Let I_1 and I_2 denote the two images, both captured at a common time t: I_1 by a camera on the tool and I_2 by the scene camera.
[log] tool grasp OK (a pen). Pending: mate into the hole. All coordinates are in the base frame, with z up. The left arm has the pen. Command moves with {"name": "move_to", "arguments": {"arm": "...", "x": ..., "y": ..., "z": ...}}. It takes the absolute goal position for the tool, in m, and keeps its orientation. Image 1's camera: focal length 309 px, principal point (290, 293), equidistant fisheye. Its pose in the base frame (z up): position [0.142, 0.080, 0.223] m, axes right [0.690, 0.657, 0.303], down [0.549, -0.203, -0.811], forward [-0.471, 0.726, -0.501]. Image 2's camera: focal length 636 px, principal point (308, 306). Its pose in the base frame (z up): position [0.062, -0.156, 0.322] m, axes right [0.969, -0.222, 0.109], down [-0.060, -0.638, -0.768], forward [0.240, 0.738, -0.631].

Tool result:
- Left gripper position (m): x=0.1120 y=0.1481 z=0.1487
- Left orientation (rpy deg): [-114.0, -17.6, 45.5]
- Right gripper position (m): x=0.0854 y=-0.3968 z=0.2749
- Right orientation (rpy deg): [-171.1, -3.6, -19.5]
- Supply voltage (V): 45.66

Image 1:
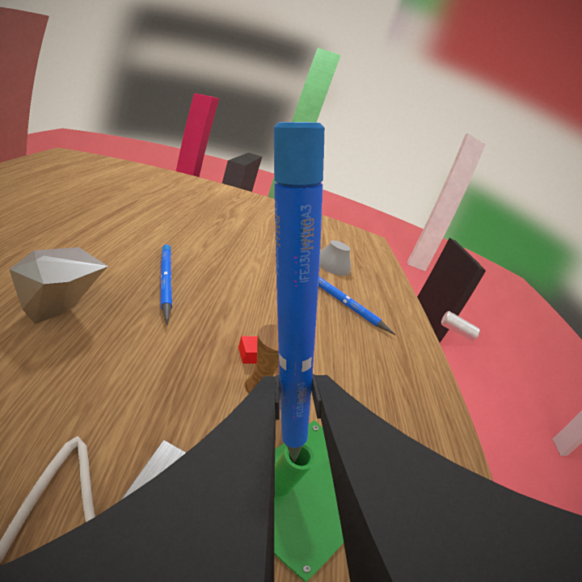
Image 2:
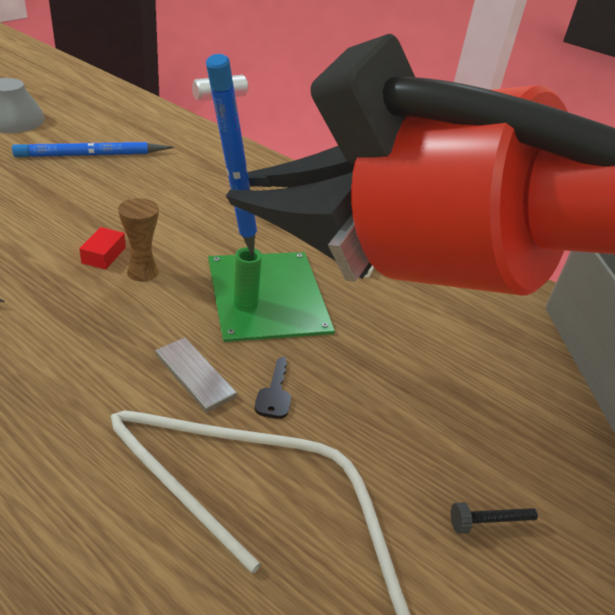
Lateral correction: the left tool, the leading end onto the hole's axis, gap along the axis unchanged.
{"name": "move_to", "arguments": {"arm": "left", "x": 0.1109, "y": 0.1561, "z": 0.1487}}
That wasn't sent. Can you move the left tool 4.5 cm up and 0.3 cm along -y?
{"name": "move_to", "arguments": {"arm": "left", "x": 0.1120, "y": 0.1451, "z": 0.1937}}
